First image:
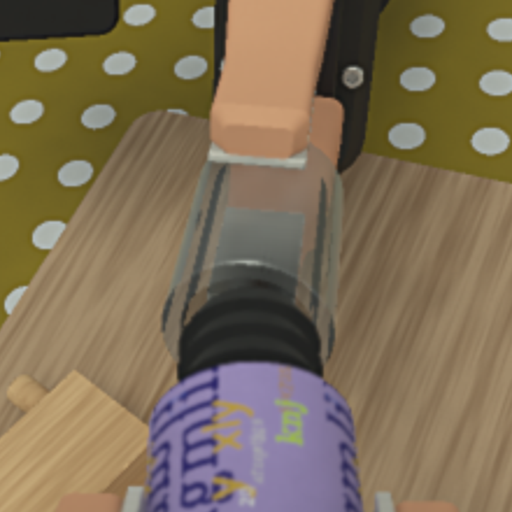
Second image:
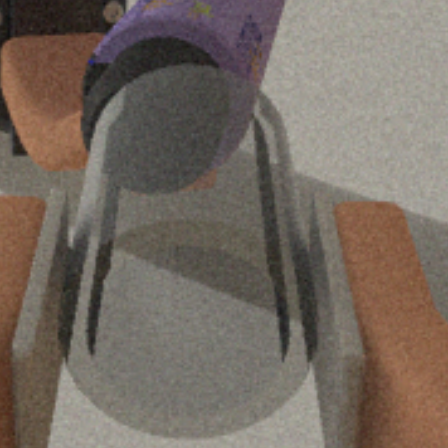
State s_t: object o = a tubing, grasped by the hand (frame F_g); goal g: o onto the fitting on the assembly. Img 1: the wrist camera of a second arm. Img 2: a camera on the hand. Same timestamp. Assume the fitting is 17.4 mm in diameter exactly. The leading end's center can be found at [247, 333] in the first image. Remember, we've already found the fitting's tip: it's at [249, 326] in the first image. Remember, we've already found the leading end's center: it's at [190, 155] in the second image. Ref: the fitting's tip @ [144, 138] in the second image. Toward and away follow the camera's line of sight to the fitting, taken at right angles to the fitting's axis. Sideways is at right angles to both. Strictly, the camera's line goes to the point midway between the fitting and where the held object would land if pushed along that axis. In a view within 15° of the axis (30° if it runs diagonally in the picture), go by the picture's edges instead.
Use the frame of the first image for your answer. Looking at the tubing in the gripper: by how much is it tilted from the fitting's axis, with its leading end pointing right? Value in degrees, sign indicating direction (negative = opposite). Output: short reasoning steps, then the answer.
Leading end at [247, 333]
30 mm back along its center line: [267, 213]
If it were straight, that would be at [244, 190]
The difference has a component of 23.2 px right
At about 6.62 px/mm, that's 23.2 / 6.62 = 3.5 mm
Its rear end leans asin(3.5 / 30) = 7° that way, so its leading end points left
Answer: -7
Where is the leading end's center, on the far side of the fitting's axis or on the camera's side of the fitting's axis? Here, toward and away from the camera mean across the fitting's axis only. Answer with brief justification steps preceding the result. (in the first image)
The first image: leading end at [247, 333], fitting at [249, 326]
The second image: leading end at [190, 155], fitting at [144, 138]
Let g be the gap along the axis, d the offset away from the first image's camera, and s the offset to the right in the first image
s ≈ -0.2 mm
In the first image it looks -0.9 mm out along the axis: 0.71 g - 0.7 d = -0.9
In the second image it looks 5.6 mm across the axis (right is positive): 0.91 d + 0.41 s = 5.6
Solving: g = 4.9 mm, d = 6.2 mm
Answer: Far side
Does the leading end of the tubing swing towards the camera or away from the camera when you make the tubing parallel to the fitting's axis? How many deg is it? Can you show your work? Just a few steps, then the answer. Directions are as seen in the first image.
Leading end at [247, 333]
30 mm back along its center line: [267, 213]
If it were straight, that would be at [244, 190]
The difference has a component of 21.6 px away from the camera
At about 5.2 px/mm, that's 21.6 / 5.2 = 4.2 mm
Its rear end leans asin(4.2 / 30) = 8° that way, so its leading end points towards the camera
Answer: Away, 8°
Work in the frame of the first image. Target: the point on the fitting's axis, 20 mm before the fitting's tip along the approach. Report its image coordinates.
[246, 222]
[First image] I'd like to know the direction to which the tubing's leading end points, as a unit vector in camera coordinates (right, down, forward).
[-0.09, 0.62, -0.78]
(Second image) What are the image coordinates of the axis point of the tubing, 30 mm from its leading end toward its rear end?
[188, 302]
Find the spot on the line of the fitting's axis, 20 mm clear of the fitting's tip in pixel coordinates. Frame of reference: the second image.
[110, 198]
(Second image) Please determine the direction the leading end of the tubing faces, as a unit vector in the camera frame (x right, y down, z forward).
[0.02, -0.37, 0.93]
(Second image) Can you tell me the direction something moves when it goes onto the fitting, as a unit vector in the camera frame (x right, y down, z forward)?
[0.15, -0.25, 0.96]
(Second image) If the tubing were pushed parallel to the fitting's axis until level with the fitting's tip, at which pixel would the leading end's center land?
[196, 142]
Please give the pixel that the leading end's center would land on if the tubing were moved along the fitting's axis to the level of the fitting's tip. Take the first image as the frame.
[248, 361]
